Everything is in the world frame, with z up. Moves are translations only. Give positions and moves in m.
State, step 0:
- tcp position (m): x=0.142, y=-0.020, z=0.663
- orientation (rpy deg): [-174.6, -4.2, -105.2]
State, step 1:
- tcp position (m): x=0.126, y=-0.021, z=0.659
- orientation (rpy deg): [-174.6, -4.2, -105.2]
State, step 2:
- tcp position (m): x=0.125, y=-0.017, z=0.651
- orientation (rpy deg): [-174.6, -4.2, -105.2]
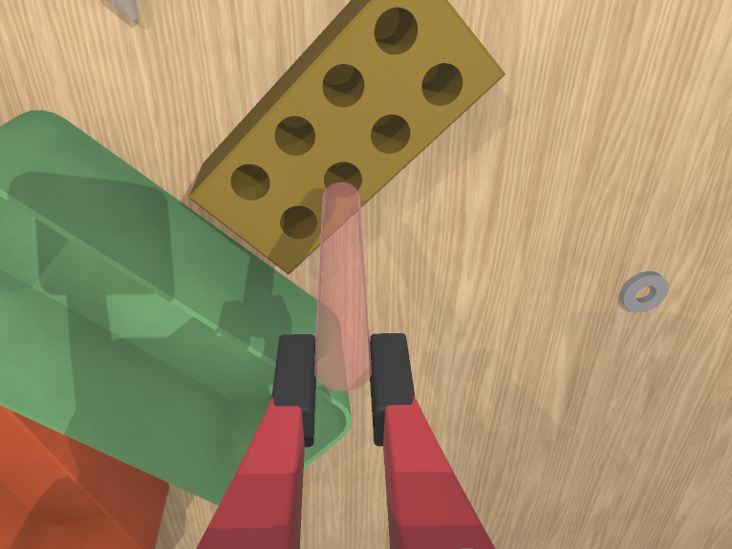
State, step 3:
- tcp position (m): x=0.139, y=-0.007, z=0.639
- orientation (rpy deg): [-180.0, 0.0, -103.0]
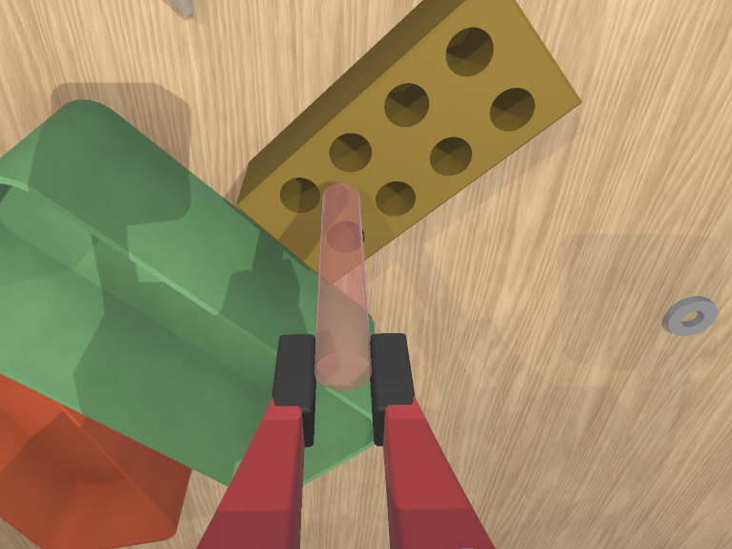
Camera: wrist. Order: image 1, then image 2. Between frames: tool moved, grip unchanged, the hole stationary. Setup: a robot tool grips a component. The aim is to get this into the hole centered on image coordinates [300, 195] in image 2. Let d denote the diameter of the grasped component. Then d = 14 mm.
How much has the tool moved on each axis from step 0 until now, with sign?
x=-0.003, y=0.013, z=-0.024

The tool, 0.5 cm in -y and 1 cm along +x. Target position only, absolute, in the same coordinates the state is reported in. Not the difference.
x=0.149, y=-0.012, z=0.639

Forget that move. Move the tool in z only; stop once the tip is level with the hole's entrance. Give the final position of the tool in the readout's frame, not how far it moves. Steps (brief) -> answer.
Now at x=0.139, y=-0.007, z=0.639
Move by x=0.000, y=0.000, z=-0.011
x: 0.139 + 0.000 = 0.139
y: -0.007 + 0.000 = -0.007
z: 0.639 - 0.011 = 0.628
=> x=0.139, y=-0.007, z=0.628
